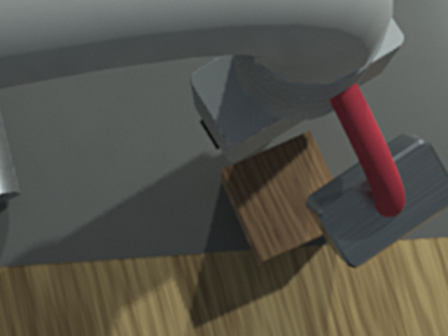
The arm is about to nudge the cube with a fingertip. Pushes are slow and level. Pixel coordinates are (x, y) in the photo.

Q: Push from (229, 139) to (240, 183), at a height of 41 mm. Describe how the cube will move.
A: It slides, and turns counterclockwise by about 15° (seen from above).
